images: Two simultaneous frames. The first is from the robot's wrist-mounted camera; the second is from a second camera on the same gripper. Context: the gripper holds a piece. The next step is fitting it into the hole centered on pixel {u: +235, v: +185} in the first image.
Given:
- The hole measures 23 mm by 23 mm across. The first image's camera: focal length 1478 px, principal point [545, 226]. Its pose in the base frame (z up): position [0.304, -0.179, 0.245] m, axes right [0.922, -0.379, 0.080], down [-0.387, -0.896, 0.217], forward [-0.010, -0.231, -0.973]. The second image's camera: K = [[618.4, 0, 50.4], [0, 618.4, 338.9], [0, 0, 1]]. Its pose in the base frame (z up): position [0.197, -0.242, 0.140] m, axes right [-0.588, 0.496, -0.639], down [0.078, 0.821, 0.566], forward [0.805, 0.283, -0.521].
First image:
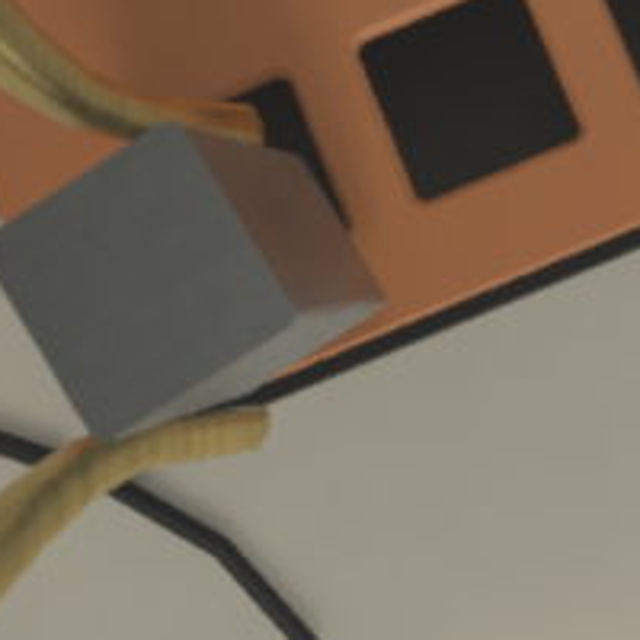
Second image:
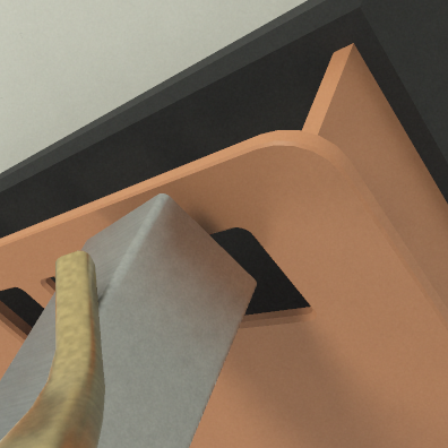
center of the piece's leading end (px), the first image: [268, 274]
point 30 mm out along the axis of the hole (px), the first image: [163, 151]
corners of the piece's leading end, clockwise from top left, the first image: [147, 246], [296, 150], [391, 302], [240, 397]
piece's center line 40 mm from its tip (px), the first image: [164, 280]
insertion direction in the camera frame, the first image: [0.05, 0.10, 0.99]
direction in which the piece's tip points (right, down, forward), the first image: [0.07, 0.02, 1.00]
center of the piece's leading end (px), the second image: [166, 262]
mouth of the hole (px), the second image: [224, 285]
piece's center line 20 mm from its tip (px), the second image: [119, 354]
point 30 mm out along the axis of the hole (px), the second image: [163, 429]
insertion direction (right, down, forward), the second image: [0.44, -0.81, 0.40]
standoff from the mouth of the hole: 5.3 mm
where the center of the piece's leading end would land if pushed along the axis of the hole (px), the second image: [177, 238]
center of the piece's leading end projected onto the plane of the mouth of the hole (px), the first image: [278, 276]
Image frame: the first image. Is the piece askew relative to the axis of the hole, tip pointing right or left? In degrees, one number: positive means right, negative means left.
1
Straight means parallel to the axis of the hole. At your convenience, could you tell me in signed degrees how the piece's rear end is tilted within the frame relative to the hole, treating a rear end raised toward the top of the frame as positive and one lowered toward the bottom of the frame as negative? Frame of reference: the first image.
-4°
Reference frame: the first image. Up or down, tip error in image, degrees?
Up 4°
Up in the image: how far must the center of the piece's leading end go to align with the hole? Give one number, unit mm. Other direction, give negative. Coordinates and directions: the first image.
11.8
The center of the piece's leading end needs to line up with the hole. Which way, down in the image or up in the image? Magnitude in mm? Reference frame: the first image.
up, 11.8 mm
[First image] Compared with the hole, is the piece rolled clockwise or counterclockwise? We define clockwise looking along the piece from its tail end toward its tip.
counterclockwise
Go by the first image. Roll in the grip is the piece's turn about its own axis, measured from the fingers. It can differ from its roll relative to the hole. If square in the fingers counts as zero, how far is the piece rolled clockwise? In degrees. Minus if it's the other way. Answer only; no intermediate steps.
-31
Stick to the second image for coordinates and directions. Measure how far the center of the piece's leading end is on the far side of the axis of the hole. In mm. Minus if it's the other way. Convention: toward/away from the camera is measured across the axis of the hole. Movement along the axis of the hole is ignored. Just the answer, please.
-7.7
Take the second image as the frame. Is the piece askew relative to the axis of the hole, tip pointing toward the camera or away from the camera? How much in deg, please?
away, 4 degrees
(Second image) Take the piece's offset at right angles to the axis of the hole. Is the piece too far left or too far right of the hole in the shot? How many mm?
Left, 10.7 mm
